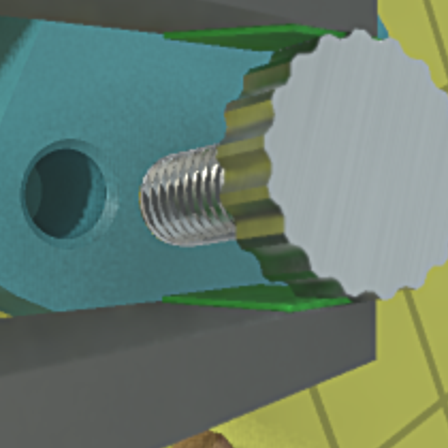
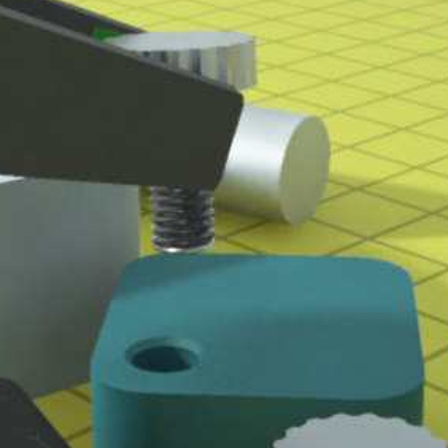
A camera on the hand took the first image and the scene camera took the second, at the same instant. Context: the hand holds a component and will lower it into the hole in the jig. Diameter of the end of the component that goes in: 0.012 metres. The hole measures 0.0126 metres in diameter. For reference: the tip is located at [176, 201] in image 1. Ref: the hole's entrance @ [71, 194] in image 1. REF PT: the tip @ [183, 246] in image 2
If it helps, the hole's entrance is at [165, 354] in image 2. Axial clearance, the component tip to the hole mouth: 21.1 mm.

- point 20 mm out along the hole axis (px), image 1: [149, 196]
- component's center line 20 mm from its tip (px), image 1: [271, 182]
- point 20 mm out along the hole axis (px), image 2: [165, 253]
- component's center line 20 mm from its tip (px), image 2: [179, 138]
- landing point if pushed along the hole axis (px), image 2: [183, 352]
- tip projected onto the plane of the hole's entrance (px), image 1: [93, 197]
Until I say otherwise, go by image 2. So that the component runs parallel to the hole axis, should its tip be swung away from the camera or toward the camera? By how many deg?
7° away
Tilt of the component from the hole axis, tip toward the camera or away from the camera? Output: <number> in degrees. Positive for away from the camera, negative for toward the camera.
-7
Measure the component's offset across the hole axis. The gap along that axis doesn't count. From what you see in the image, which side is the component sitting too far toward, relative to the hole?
The right
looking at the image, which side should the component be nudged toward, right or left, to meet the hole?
left
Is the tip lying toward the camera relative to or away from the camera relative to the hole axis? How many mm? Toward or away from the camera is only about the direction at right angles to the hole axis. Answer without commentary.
1 mm away
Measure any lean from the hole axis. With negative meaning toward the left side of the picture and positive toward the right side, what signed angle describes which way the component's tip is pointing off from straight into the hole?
+2°
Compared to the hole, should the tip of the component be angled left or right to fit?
Left.
